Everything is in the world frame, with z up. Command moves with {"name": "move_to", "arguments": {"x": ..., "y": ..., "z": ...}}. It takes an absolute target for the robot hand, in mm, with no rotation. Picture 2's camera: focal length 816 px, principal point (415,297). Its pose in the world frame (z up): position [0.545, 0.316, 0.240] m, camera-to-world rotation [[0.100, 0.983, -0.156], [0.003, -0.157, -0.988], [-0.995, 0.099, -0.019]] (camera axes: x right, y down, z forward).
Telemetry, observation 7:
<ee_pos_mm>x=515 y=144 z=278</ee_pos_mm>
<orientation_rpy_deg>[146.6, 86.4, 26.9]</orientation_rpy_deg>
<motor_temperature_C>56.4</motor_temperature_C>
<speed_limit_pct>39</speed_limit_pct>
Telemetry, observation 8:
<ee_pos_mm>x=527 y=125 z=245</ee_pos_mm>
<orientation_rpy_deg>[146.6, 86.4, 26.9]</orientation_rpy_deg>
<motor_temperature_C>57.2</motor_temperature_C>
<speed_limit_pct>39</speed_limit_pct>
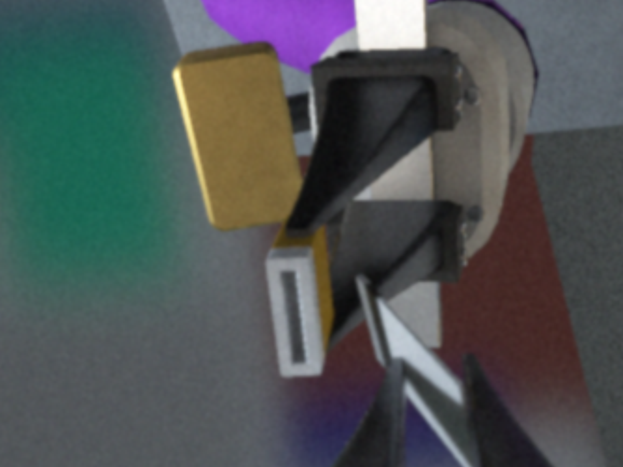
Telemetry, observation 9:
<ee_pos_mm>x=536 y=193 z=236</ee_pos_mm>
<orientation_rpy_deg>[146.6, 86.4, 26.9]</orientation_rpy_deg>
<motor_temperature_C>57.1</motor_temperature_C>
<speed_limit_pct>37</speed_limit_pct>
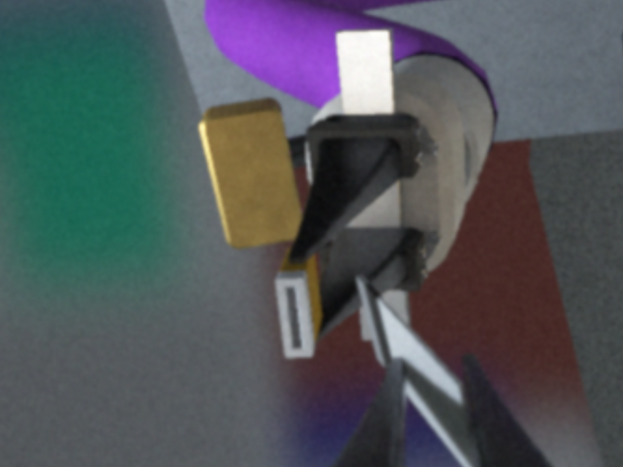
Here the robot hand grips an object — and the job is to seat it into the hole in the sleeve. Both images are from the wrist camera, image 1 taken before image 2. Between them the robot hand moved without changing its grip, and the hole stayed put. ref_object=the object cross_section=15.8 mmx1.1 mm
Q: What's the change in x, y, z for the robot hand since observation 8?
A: x=9 y=68 z=-9
